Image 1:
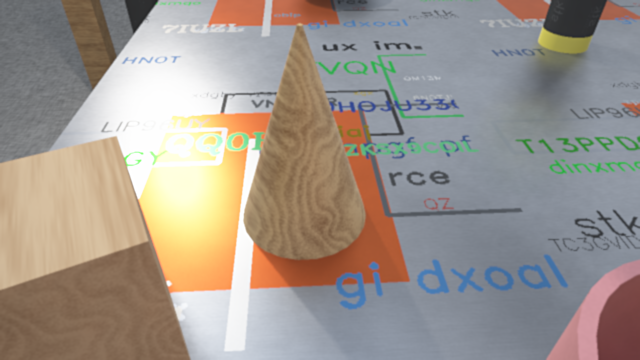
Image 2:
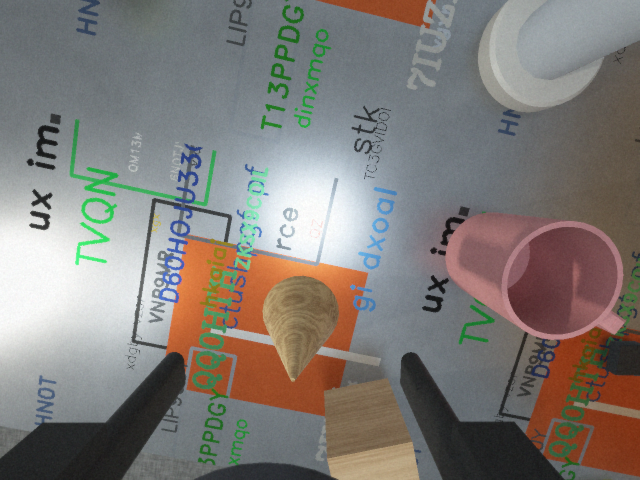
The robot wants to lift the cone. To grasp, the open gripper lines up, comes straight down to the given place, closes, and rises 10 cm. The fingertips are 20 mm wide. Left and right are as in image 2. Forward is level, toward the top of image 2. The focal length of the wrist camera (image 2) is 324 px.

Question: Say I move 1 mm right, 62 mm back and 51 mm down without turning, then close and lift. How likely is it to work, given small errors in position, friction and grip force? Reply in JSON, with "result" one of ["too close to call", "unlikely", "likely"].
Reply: {"result": "unlikely"}

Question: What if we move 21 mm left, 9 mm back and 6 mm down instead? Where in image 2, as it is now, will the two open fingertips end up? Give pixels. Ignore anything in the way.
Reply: (150, 380) and (355, 380)

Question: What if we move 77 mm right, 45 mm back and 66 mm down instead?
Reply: (335, 377) and (480, 377)

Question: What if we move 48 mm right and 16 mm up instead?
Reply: (282, 389) and (517, 388)

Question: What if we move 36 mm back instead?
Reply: (190, 438) and (397, 437)
